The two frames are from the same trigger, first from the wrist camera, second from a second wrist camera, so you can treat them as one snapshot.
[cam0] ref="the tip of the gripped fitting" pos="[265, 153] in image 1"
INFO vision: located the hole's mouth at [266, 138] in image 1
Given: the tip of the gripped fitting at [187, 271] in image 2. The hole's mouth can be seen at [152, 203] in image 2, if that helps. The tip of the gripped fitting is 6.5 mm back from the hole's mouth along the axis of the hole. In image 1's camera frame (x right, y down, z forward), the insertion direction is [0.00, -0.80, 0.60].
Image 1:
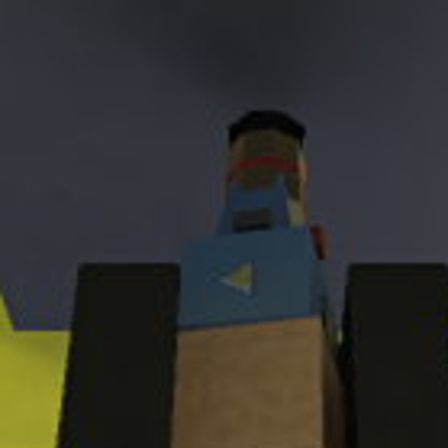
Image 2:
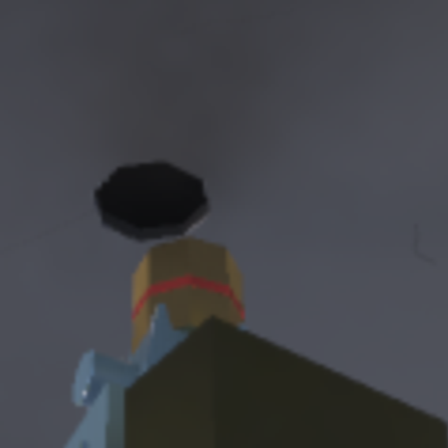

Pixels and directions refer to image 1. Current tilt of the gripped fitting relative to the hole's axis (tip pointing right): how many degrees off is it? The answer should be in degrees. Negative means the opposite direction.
0
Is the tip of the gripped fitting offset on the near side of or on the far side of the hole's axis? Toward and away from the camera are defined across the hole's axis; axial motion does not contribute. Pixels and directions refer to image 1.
near side
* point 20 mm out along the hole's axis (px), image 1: [266, 254]
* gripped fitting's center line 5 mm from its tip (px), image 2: [188, 312]
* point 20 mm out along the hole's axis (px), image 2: [150, 370]
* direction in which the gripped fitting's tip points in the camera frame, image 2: [-0.01, -0.80, 0.60]
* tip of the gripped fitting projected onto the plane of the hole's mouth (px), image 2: [187, 220]
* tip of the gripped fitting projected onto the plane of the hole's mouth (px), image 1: [266, 117]
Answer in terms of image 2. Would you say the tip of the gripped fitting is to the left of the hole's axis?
no
